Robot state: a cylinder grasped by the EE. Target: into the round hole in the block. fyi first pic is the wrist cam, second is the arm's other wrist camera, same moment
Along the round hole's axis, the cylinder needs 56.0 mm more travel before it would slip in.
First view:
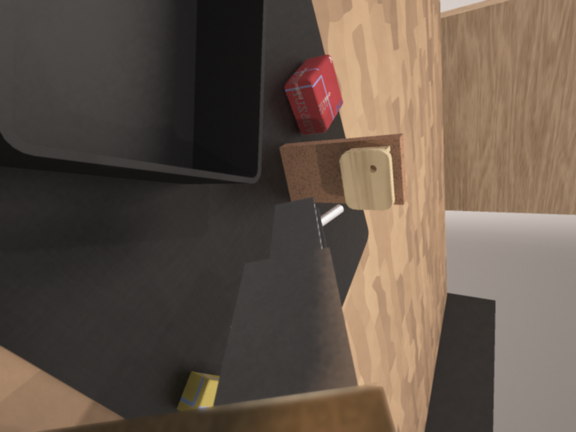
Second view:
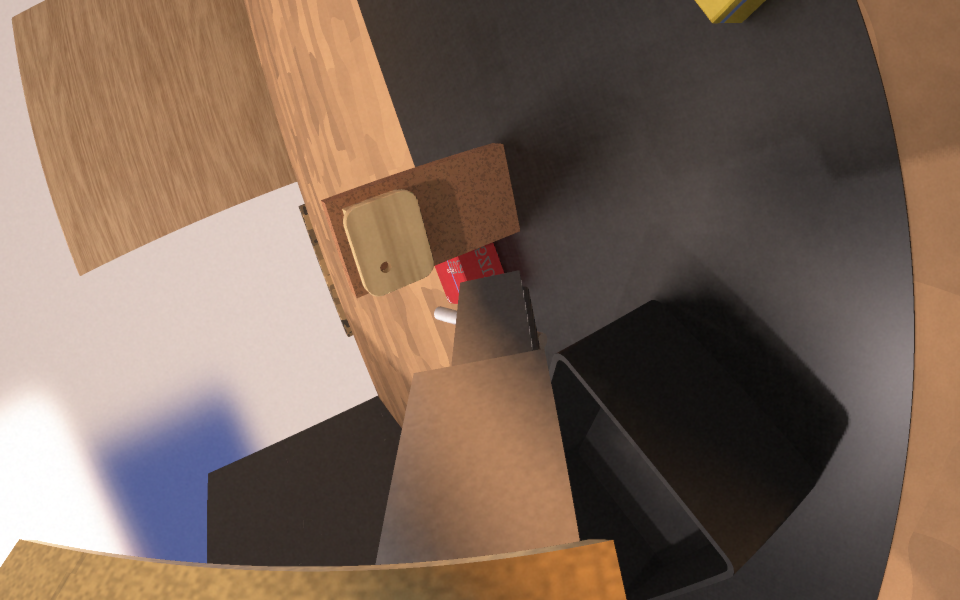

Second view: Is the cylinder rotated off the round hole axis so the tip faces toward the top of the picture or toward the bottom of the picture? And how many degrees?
6° down

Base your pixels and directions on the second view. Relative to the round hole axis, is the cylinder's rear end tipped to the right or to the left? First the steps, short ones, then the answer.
Tip at [439, 312]
30 mm back along its center line: [509, 332]
If it were straight, that would be at [485, 350]
The difference has a component of 26.5 px to the right
At about 3.25 px/mm, that's 26.5 / 3.25 = 8.2 mm
Its rear end leans asin(8.2 / 30) = 16° that way, so its tip points to the left
Answer: right

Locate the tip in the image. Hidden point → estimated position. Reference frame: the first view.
[339, 208]

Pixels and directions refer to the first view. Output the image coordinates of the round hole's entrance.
[372, 169]

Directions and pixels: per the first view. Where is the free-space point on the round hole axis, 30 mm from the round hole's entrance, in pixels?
[356, 187]

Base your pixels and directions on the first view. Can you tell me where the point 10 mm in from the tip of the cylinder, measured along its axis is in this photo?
[326, 217]

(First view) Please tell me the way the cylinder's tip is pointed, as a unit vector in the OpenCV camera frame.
[0.71, -0.45, 0.55]

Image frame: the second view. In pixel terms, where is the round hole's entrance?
[385, 267]

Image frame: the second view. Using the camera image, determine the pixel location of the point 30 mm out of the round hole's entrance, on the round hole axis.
[411, 288]

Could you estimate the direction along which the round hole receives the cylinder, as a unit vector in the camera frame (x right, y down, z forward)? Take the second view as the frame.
[-0.48, -0.31, 0.82]

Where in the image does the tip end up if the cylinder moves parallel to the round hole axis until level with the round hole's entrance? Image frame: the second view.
[384, 268]

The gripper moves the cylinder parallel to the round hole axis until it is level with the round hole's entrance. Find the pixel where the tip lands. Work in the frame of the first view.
[373, 169]
